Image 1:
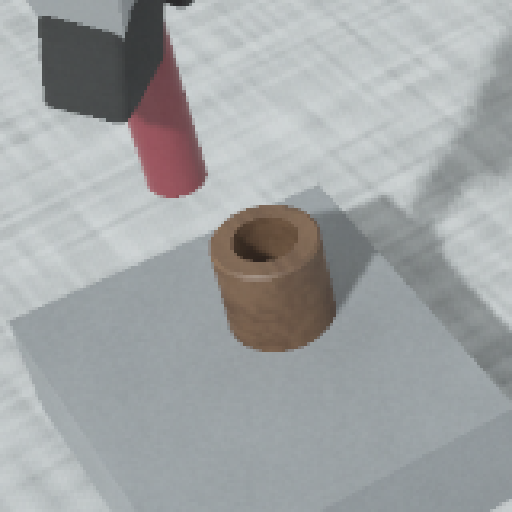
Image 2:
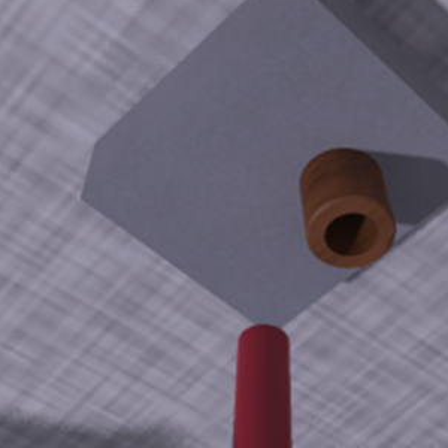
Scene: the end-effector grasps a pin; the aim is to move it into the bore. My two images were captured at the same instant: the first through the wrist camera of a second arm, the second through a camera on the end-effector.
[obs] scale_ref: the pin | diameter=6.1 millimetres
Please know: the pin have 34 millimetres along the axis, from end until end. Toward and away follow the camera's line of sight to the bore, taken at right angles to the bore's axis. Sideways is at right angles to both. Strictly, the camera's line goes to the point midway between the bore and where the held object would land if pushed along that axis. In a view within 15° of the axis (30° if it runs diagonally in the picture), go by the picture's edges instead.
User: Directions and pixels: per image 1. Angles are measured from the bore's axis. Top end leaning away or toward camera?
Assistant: toward
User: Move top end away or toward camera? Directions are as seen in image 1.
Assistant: away
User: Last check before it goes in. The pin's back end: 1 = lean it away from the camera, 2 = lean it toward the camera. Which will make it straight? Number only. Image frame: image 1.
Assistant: 1
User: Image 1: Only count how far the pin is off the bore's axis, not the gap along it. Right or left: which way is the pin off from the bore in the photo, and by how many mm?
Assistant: Left, 7.3 mm
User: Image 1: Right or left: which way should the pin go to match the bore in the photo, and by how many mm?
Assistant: Right, 7.3 mm
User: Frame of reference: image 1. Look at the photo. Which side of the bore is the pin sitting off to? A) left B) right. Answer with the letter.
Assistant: A
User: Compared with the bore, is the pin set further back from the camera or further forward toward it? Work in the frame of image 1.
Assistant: Further forward
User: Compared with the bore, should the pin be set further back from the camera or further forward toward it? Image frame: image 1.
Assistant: Further back
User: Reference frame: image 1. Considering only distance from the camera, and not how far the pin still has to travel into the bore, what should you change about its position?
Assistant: Move it farther from the camera
